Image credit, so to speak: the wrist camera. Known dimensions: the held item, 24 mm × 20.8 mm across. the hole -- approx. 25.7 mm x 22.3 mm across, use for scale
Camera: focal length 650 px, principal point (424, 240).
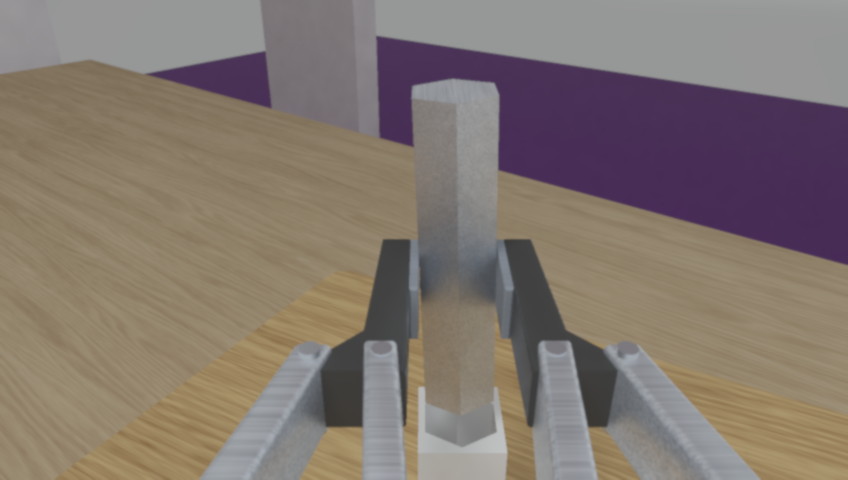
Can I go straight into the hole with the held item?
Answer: No. Tilt the held item's tail end 2° right, pivoting on its tip. Move the held item 1 mm right and 1 mm closer to the camera. Then push it straight in.
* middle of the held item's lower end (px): (458, 389)
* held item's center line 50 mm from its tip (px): (456, 247)
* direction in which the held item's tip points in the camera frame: [0.04, 0.89, 0.46]
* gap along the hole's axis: 11 mm
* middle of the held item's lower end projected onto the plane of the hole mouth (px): (457, 415)
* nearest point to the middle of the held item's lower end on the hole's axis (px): (461, 390)
